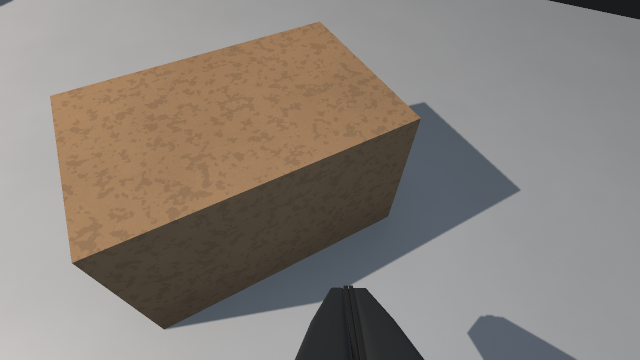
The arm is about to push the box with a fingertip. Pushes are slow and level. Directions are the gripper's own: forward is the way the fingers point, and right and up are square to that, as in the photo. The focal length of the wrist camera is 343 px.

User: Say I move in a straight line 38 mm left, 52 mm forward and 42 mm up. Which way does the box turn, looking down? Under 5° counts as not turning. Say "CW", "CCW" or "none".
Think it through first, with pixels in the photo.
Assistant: The push goes from (347, 298) to (251, 141).
In the photo, it goes mostly up.
The center of mass is at (246, 166). Projected to the push's height, it's at (236, 123).
The push's line passes through the center of mass.
Pushing up, through the center of mass, slides it with almost no turn.
Answer: none

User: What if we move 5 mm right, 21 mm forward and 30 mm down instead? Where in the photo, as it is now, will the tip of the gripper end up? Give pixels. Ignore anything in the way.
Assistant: (352, 335)

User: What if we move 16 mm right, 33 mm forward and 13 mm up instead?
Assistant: (382, 221)
